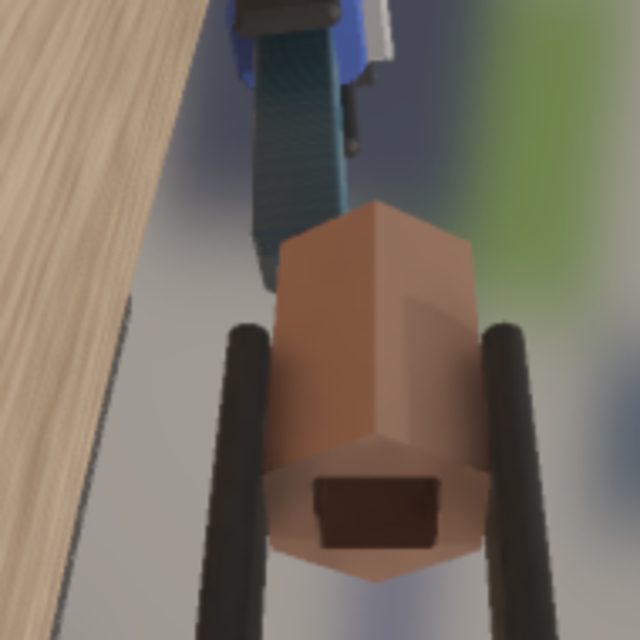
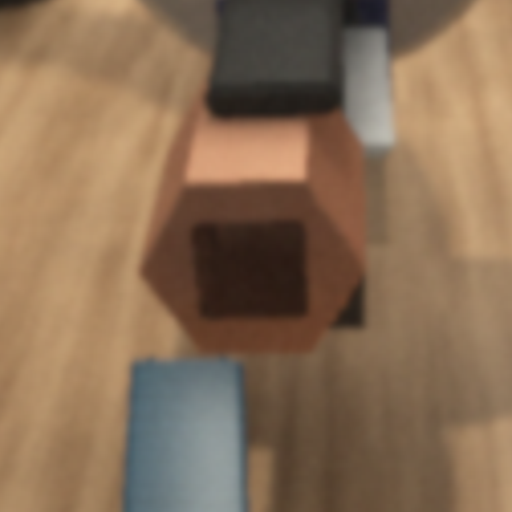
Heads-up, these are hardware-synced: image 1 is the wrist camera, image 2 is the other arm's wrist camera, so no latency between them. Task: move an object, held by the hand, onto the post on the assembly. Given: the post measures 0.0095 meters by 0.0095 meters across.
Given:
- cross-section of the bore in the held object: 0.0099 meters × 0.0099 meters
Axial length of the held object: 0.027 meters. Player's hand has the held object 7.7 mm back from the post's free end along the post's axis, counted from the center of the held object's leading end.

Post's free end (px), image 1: (303, 270)
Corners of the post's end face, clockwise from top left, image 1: (260, 248), (336, 239), (345, 291), (272, 299)
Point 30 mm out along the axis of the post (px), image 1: (312, 520)
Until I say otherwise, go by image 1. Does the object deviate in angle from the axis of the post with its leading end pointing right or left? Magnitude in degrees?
3° right
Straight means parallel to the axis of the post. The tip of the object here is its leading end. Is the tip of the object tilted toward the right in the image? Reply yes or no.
yes
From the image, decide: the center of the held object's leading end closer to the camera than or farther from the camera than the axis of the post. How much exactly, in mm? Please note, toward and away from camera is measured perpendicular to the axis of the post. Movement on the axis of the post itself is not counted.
6 mm closer
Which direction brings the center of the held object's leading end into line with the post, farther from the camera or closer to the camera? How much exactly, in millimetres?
6 mm farther
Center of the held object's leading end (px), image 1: (375, 281)
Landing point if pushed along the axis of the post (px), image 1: (371, 224)
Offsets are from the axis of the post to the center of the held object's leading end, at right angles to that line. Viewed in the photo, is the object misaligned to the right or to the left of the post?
Right
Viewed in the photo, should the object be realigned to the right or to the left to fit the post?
Left
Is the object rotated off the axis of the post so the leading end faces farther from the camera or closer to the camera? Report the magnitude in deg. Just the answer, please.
5° farther
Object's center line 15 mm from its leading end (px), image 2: (259, 196)
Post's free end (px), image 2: (186, 391)
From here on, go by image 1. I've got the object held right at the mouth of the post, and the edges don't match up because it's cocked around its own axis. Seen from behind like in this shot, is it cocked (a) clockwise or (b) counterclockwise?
a
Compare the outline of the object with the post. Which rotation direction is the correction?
Counterclockwise
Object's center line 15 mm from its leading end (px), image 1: (376, 399)
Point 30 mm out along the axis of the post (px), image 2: (188, 217)
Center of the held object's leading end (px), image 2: (250, 271)
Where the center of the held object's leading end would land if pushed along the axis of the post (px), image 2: (253, 320)
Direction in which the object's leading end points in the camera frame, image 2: [-0.09, 0.68, -0.73]
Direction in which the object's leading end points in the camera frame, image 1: [-0.01, -0.71, 0.70]
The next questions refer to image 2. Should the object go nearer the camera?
No
